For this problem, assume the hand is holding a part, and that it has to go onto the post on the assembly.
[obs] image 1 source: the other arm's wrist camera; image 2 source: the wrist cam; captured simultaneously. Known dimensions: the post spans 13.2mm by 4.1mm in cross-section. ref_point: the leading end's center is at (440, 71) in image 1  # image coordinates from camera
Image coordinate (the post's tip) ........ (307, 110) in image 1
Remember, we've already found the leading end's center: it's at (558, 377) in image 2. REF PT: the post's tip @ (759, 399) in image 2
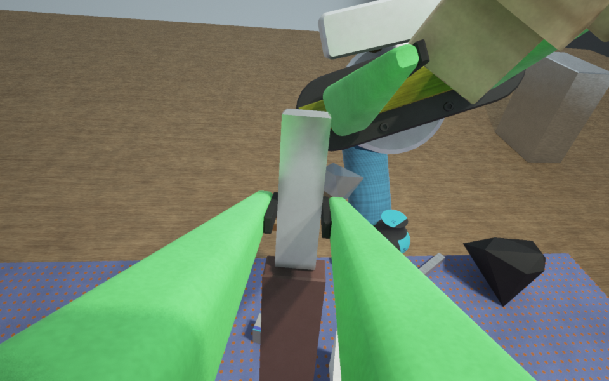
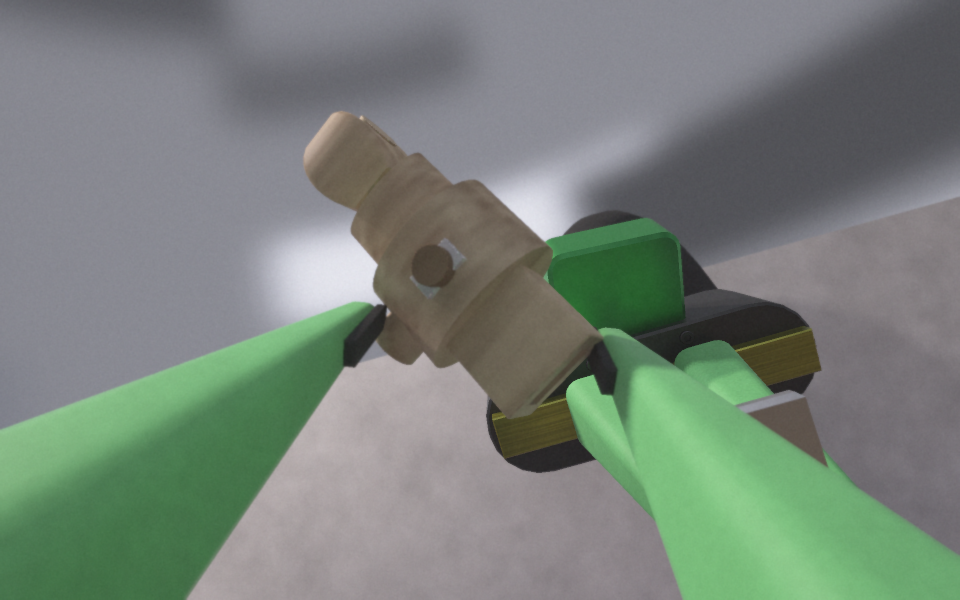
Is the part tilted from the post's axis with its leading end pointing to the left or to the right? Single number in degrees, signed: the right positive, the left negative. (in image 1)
-29
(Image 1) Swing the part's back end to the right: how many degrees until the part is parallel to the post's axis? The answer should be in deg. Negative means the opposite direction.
-29
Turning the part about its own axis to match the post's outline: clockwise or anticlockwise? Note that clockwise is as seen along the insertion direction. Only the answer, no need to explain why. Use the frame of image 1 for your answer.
anticlockwise
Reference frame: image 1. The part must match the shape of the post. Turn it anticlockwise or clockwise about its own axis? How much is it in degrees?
14 deg anticlockwise
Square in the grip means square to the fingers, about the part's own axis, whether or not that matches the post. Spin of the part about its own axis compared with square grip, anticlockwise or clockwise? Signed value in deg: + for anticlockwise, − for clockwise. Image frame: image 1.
-34
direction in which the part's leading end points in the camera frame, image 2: [0.64, 0.67, -0.38]
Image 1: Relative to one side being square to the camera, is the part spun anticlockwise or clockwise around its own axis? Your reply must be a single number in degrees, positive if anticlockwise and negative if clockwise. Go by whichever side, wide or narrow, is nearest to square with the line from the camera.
9
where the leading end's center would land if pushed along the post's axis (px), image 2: (579, 447)
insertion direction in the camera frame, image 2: [0.28, 0.96, -0.05]
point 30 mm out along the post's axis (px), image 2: (707, 236)
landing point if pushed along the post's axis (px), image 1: (428, 122)
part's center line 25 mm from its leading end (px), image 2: (472, 286)
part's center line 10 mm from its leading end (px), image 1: (471, 36)
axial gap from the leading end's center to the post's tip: 13 mm
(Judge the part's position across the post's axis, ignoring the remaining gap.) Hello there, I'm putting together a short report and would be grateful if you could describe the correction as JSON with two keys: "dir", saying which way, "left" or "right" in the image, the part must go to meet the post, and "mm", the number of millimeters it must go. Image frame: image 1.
{"dir": "left", "mm": 32}
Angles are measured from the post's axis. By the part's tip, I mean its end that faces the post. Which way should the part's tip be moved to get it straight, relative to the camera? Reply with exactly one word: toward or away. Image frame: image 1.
toward
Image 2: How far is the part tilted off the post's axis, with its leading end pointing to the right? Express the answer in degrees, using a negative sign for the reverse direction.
29
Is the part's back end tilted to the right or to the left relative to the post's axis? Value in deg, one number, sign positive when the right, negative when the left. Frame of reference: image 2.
-29
